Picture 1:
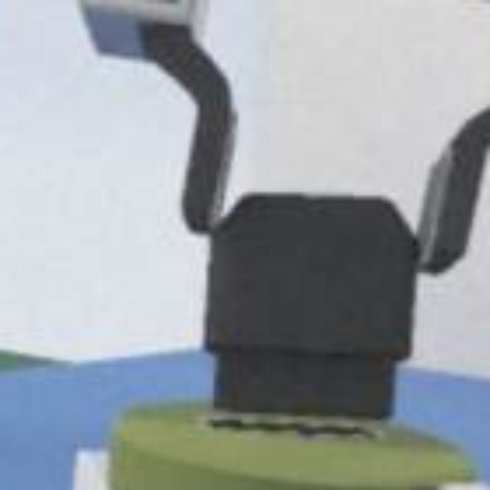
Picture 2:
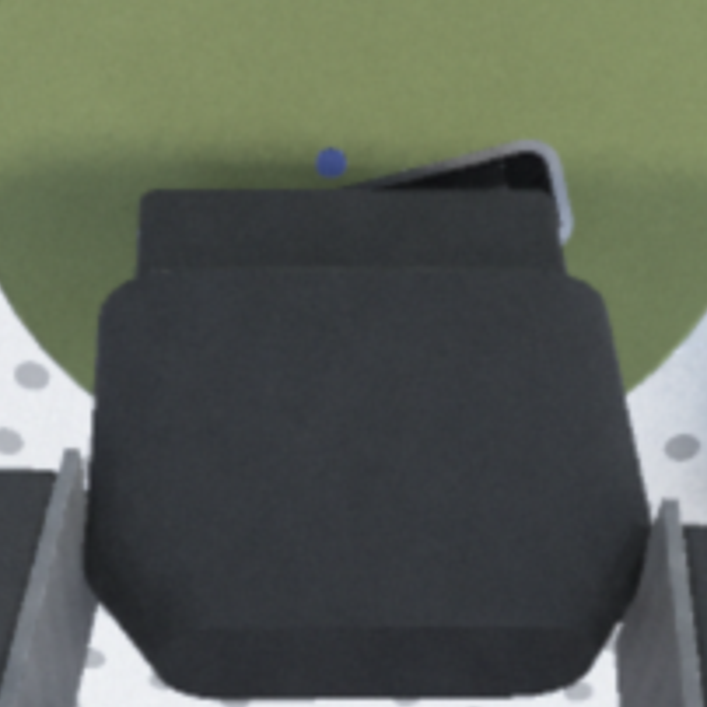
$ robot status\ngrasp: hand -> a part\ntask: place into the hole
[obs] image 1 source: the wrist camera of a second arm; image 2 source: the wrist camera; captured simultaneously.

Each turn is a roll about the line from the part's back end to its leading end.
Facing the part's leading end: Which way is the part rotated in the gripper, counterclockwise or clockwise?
Counterclockwise

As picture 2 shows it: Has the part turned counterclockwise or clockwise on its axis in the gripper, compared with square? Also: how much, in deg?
Clockwise, 2 degrees

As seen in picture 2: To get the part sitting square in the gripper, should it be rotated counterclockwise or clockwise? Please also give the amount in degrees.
Counterclockwise, 2 degrees

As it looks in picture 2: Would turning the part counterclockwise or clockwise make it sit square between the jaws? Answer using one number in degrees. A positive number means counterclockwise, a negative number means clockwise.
2
